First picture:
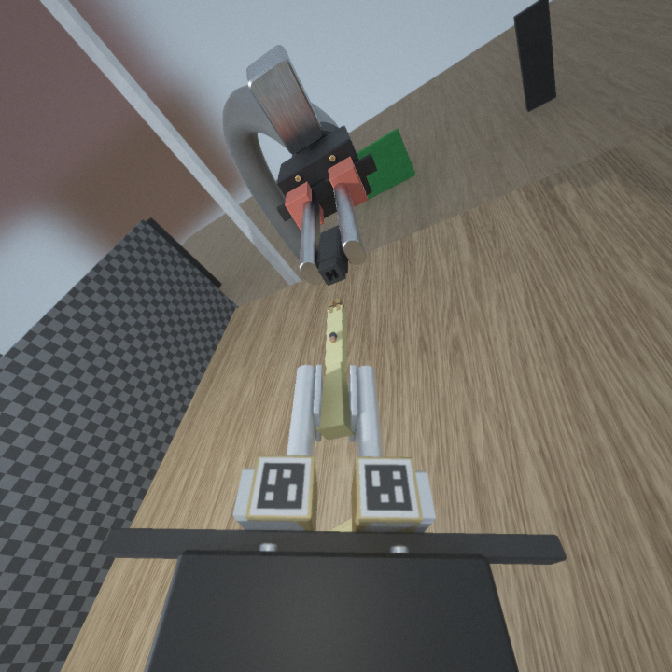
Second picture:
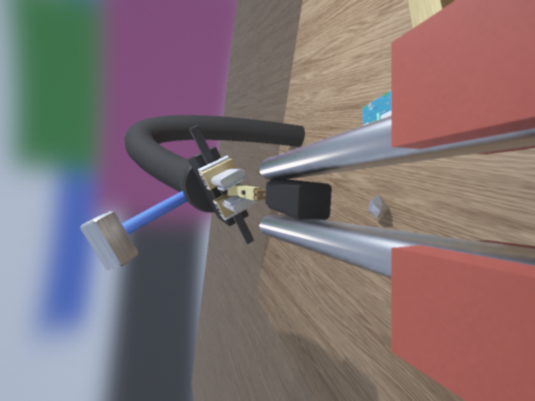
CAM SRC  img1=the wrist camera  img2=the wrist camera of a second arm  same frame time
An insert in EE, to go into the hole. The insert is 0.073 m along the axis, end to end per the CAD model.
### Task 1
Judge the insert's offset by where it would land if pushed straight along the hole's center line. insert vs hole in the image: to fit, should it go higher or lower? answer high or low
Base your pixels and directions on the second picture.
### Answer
high

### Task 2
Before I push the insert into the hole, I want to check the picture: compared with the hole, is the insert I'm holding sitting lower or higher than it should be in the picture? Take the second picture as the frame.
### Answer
lower

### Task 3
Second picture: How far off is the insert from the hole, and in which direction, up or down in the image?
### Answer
3.5 mm down

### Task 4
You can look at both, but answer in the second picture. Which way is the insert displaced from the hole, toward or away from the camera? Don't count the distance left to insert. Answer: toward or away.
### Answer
away

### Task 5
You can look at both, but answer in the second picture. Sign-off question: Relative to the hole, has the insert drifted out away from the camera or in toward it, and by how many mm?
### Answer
Out away from the camera, 1.8 mm

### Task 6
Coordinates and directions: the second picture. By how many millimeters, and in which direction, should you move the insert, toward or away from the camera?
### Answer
1.8 mm toward the camera
